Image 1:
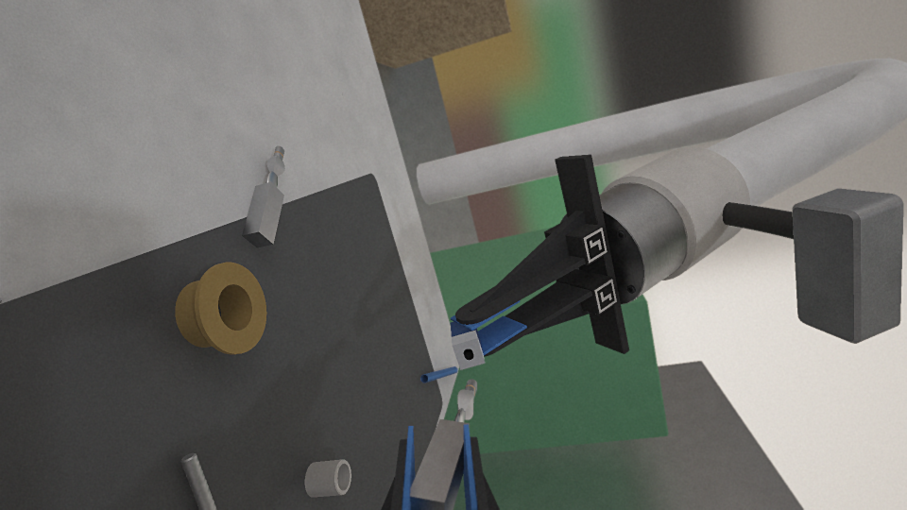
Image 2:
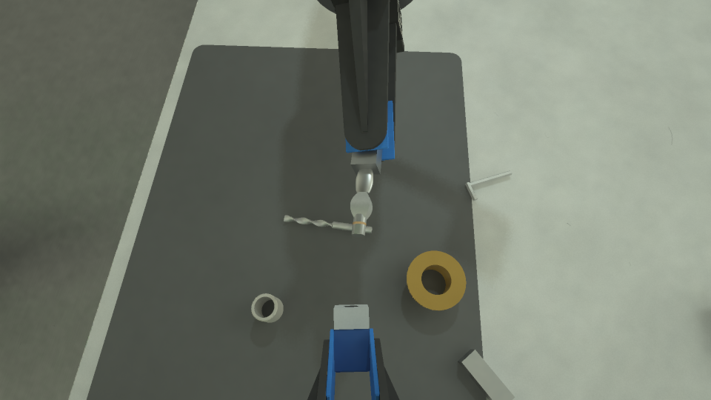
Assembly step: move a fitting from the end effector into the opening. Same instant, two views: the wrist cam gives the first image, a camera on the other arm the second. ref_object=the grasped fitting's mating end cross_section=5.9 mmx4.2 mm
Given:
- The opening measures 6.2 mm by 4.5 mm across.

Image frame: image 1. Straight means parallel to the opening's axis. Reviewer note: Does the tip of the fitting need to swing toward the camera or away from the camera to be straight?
The tip needs to swing 6° toward the camera.
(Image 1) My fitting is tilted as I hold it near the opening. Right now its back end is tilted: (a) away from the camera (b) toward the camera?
b
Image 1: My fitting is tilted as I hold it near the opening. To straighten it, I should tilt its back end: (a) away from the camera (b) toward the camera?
a
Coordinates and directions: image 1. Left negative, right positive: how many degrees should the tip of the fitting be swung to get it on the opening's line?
-15°
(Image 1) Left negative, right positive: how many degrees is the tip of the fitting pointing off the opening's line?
15°
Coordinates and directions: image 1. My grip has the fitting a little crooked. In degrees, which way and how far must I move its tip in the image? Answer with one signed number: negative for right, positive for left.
15°
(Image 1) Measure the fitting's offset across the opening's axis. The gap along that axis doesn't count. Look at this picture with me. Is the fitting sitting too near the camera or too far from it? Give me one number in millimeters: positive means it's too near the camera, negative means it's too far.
+4 mm
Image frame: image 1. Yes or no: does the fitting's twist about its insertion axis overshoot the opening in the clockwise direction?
Yes
